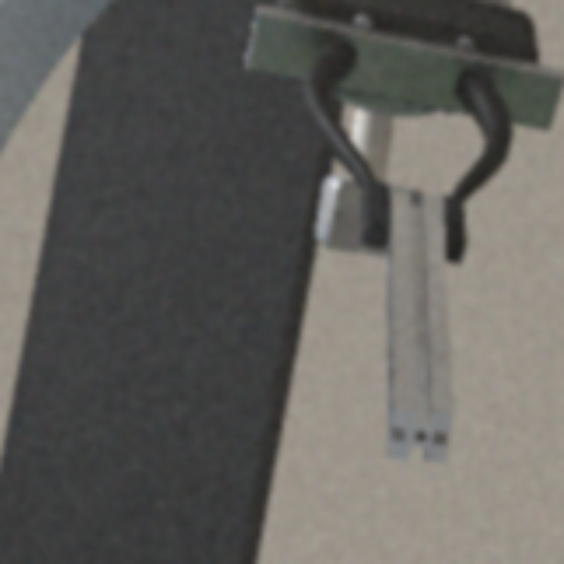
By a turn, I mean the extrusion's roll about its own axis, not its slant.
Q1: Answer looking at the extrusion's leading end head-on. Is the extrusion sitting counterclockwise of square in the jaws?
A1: yes

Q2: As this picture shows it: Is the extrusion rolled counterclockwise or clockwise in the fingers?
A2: counterclockwise
